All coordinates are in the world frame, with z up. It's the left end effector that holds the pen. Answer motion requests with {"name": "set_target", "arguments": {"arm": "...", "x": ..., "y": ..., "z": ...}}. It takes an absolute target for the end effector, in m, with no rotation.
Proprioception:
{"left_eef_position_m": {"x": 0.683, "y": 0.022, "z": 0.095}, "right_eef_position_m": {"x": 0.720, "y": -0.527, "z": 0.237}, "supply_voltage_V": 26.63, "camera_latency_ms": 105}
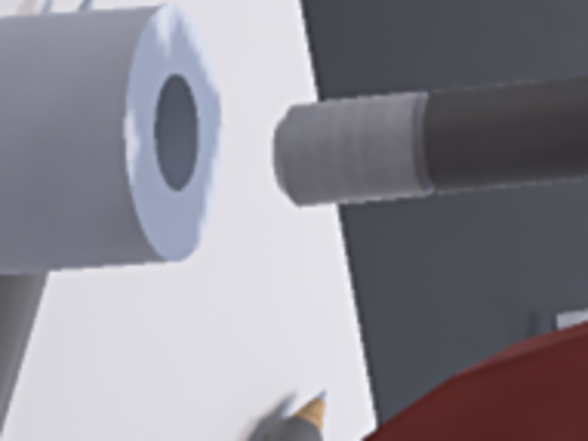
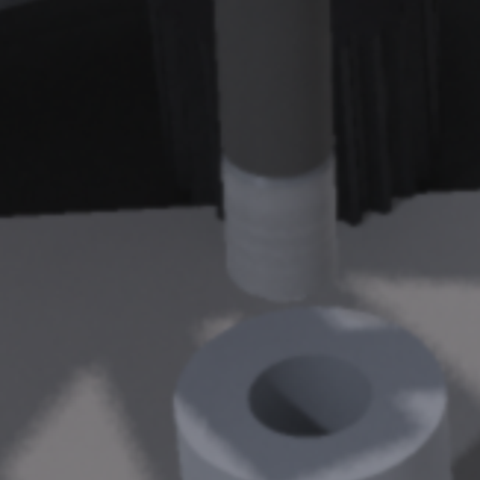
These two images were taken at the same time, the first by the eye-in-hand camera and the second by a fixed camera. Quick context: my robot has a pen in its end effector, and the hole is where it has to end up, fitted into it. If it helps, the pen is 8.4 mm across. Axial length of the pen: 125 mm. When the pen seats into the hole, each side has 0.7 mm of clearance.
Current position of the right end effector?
{"x": 0.720, "y": -0.527, "z": 0.237}

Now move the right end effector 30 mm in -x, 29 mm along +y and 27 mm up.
{"name": "set_target", "arguments": {"arm": "right", "x": 0.690, "y": -0.498, "z": 0.264}}
